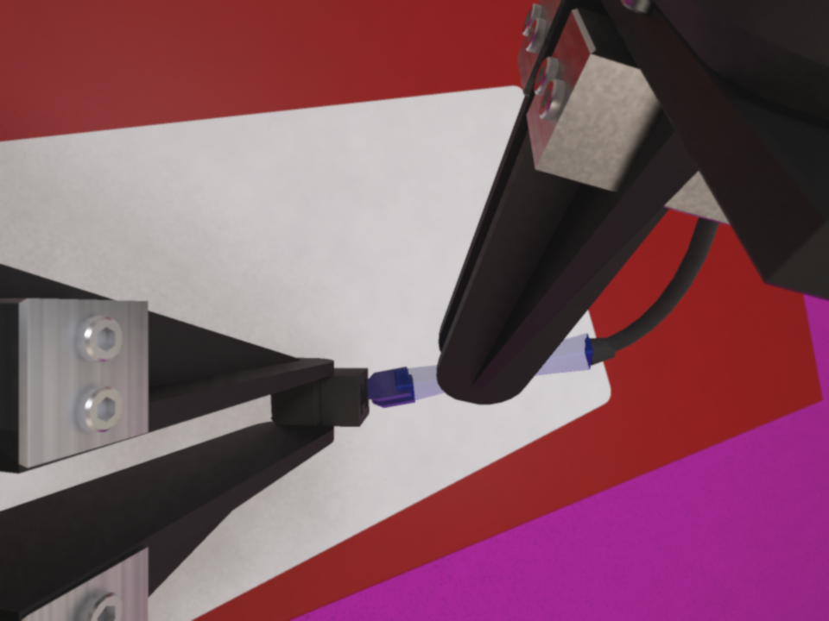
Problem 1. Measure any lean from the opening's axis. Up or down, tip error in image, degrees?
Down 10°

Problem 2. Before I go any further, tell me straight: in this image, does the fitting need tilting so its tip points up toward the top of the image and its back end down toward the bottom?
Yes

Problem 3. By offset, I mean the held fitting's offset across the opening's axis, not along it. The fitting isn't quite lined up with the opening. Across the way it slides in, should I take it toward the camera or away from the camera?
toward

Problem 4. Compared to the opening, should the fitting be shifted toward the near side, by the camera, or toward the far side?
Toward the near side, 4.3 mm.

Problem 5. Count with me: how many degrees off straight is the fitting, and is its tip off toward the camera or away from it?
3 degrees, away from the camera.

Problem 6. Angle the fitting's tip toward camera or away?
toward

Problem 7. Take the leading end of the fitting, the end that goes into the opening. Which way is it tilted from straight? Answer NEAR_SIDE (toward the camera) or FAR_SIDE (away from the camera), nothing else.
FAR_SIDE

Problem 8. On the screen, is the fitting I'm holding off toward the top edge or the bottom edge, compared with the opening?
top
